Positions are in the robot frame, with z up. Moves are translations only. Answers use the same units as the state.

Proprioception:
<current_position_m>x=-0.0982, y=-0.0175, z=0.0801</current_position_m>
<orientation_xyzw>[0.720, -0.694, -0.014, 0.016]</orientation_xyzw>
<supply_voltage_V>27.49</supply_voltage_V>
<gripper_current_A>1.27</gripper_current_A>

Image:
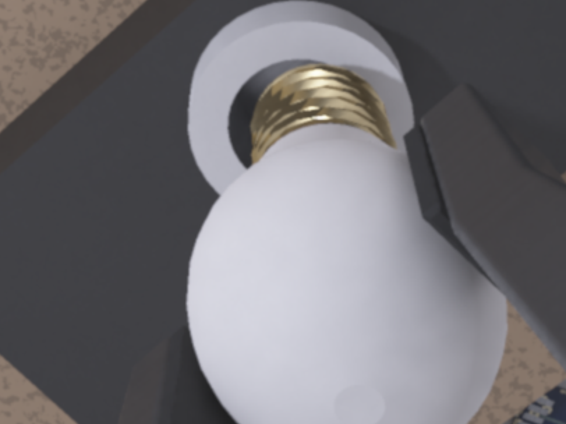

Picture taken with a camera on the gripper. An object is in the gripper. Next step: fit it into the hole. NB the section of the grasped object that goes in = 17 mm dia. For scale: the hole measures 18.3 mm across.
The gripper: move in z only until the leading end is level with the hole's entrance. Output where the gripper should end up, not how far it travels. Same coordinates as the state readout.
x=-0.0982, y=-0.0175, z=0.0773
